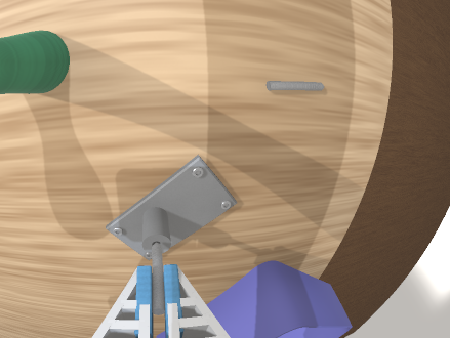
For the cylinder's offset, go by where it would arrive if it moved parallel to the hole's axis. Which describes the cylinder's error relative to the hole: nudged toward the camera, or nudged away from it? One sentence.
It's nudged toward the camera.
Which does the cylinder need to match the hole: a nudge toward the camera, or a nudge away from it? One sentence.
It needs a nudge away from the camera.
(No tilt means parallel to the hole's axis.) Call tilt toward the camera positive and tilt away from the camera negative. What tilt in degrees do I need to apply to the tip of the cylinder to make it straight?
+3°
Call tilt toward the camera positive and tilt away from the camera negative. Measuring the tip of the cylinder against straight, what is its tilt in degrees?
-3°
